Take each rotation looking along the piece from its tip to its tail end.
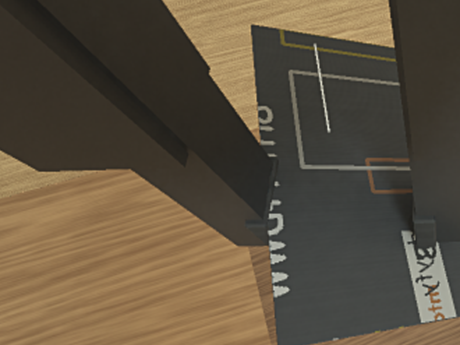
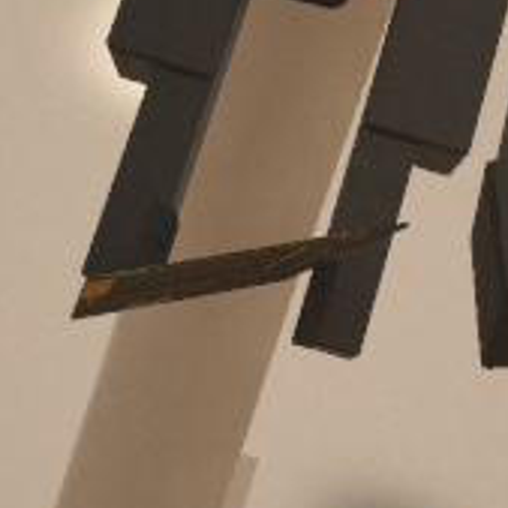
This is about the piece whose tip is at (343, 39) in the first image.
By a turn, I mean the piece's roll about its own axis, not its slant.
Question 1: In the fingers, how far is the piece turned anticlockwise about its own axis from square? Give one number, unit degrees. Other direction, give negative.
28.7

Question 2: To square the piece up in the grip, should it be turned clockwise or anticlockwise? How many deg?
28.7° clockwise
